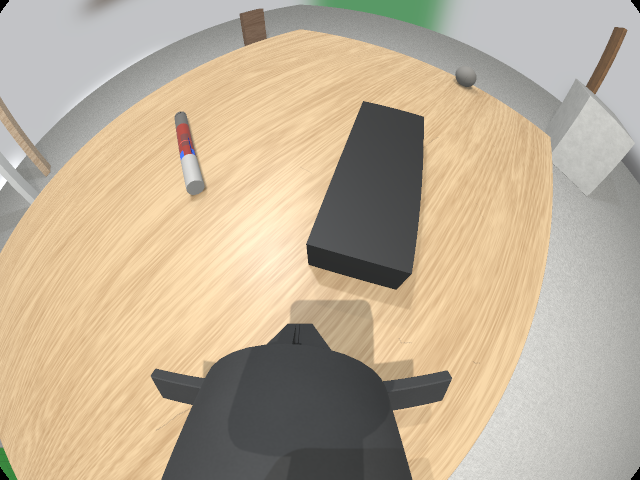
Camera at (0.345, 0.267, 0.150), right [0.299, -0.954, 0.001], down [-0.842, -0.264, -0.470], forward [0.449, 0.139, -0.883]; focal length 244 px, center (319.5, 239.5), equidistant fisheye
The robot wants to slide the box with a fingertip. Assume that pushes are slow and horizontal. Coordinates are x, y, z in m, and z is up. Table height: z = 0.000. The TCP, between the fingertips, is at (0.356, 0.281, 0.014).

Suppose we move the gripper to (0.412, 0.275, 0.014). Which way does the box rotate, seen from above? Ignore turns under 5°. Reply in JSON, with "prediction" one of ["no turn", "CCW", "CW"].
{"prediction": "no turn"}
